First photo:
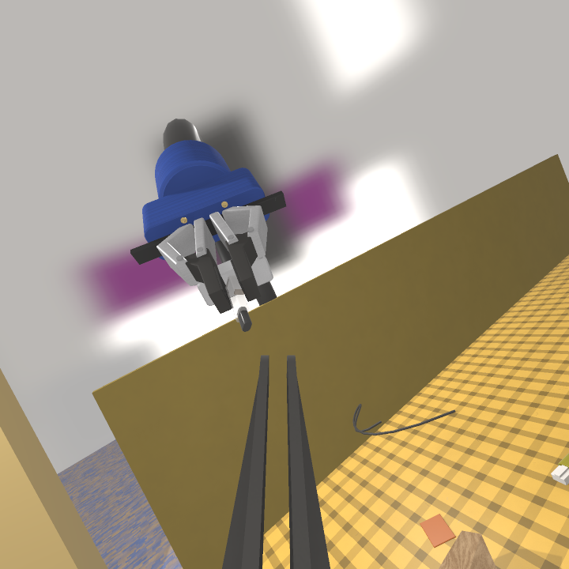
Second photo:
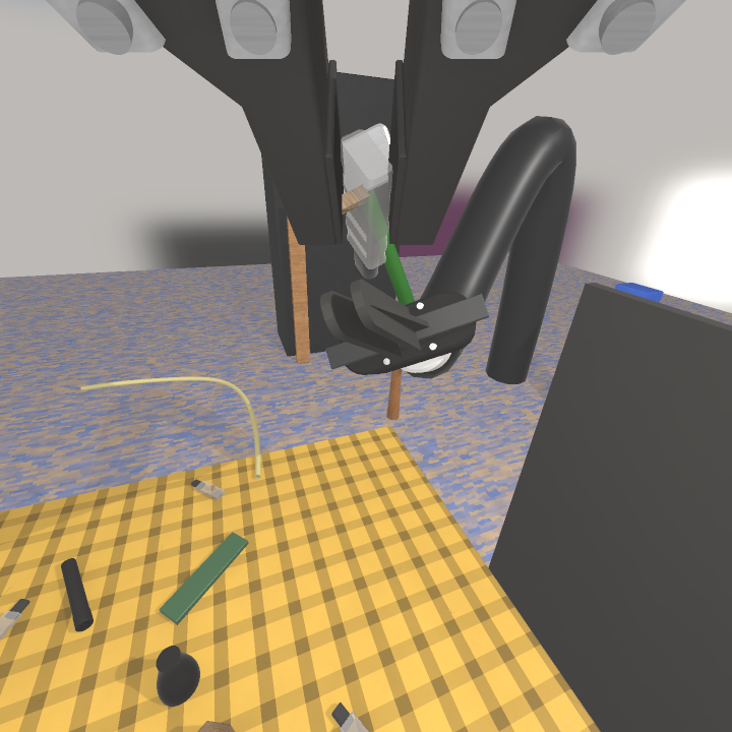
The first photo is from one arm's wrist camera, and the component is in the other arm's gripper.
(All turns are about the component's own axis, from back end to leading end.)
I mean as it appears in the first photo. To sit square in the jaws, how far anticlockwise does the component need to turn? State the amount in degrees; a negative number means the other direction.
31
